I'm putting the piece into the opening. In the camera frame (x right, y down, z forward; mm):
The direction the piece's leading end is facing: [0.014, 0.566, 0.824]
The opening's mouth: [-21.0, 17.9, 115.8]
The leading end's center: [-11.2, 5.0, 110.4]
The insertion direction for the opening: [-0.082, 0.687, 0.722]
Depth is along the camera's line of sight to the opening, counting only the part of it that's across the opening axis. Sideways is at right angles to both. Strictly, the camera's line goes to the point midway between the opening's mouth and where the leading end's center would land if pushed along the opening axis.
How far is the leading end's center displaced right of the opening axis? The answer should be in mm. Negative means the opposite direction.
9.3
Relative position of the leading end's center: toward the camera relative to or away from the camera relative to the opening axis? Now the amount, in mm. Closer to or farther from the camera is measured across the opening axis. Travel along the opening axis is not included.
Away, 4.5 mm
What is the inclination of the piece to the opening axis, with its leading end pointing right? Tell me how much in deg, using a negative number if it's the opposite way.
6.5
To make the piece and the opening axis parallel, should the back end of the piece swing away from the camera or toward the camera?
Away
